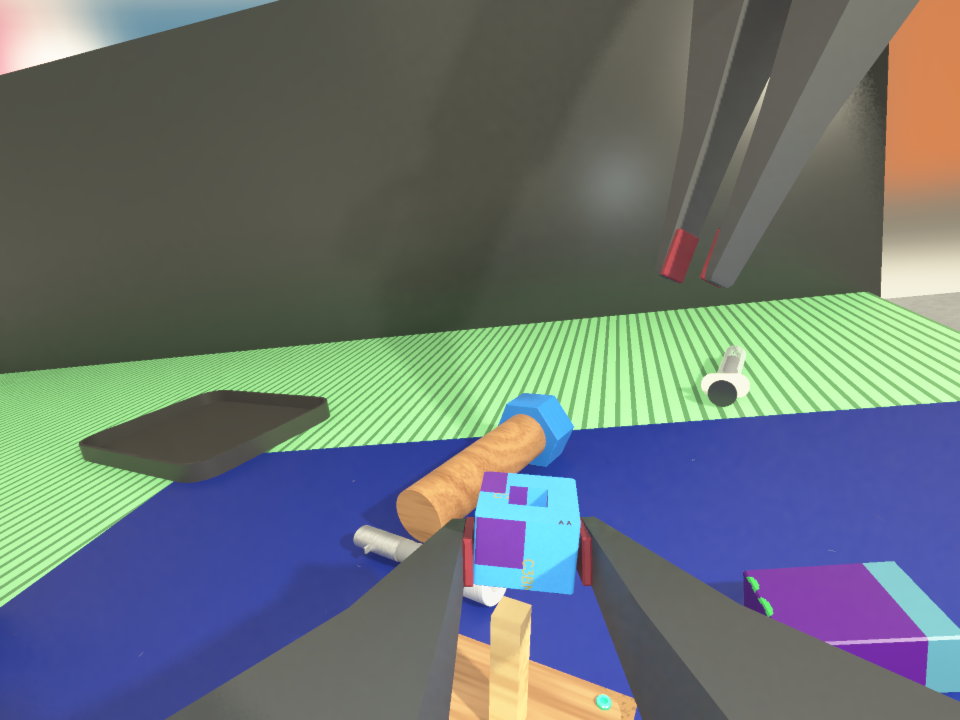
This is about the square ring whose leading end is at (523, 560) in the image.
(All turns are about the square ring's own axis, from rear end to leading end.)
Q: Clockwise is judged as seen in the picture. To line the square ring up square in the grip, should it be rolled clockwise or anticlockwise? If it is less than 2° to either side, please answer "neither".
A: anticlockwise
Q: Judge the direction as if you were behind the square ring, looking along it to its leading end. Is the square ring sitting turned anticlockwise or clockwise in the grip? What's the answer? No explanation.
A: clockwise
